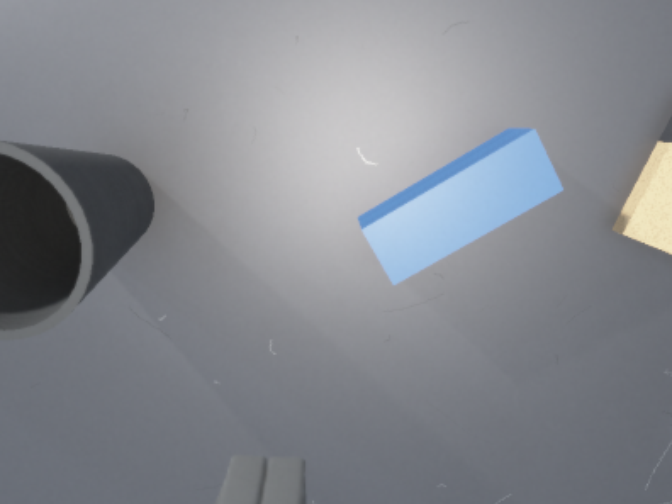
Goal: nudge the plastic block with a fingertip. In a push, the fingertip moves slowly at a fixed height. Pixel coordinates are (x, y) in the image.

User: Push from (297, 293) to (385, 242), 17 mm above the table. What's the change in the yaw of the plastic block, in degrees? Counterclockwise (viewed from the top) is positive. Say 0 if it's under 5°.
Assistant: 0
